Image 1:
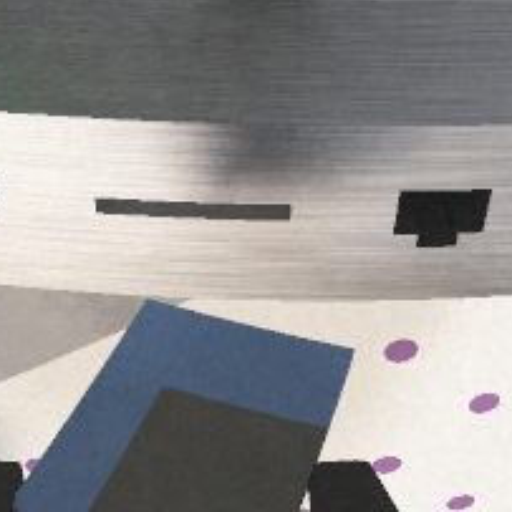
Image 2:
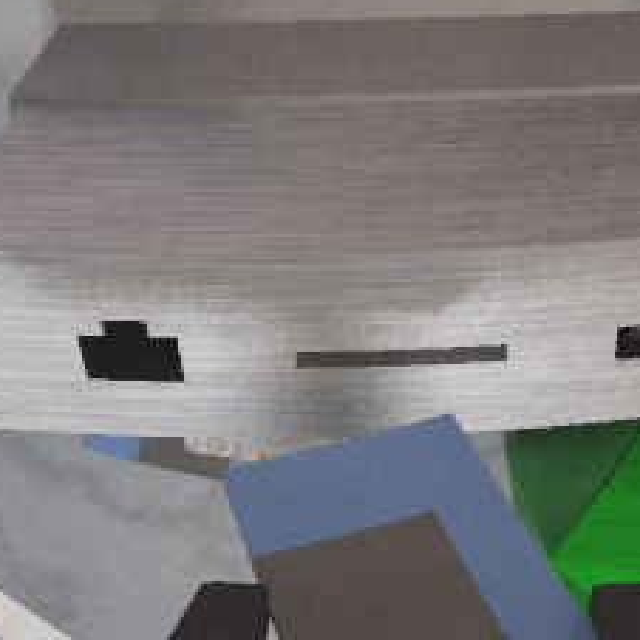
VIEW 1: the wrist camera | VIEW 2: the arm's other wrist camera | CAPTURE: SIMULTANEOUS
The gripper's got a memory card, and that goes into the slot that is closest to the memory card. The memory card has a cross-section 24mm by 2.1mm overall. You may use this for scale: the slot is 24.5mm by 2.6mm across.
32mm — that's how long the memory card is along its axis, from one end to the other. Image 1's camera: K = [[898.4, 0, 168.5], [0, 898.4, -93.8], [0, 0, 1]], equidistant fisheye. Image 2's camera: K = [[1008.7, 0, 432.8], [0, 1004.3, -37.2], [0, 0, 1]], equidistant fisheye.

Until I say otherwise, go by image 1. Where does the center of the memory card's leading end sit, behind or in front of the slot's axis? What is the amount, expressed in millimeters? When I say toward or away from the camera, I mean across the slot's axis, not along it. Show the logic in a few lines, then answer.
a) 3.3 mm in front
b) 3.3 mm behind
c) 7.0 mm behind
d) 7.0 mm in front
Image 1: leading end at (248, 330), slot at (192, 210)
Image 2: leading end at (339, 447), slot at (401, 357)
Let g be the gap along the axis, d the offset away from image 1's camera, and s the offset to the right in image 1
s ≈ 7.1 mm
In image 1 it looks 13.2 mm out along the axis: 0.61 g + 0.79 d - 0.04 s = 13.2
In image 2 it looks 8.8 mm out along the axis: 0.65 g - 0.76 d - 0.03 s = 8.8
Solving: g = 17.8 mm, d = 3.3 mm
Answer: b
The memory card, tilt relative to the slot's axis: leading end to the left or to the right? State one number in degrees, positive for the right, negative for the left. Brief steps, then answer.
Leading end at (248, 330)
20 mm back along its center line: (182, 462)
If it were straight, that would be at (246, 472)
The difference has a component of 65.3 px to the left
At about 10.65 px/mm, that's 65.3 / 10.65 = 6.1 mm
Its tail end leans asin(6.1 / 20) = 18° that way, so its leading end points to the right
Answer: 18
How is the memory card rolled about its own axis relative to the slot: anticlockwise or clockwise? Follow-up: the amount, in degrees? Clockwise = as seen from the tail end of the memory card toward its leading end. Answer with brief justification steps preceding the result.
Across its leading end, its midline runs from (147, 303) to (353, 354)
Matched to the slot, that would run from (147, 303) to (353, 354)
So it's rolled about 0°
Answer: 0°
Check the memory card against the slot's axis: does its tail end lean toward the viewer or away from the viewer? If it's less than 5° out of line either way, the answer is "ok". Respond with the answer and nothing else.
ok
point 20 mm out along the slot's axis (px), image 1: (183, 321)
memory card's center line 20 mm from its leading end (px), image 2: (412, 595)
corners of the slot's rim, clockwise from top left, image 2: (294, 352), (507, 344), (506, 360), (296, 368)
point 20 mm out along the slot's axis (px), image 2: (411, 483)
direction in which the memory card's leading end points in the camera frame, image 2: [-0.38, -0.29, 0.88]
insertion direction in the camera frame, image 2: [-0.08, -0.31, 0.95]
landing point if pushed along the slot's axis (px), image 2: (338, 338)
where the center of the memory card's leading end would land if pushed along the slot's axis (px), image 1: (248, 232)
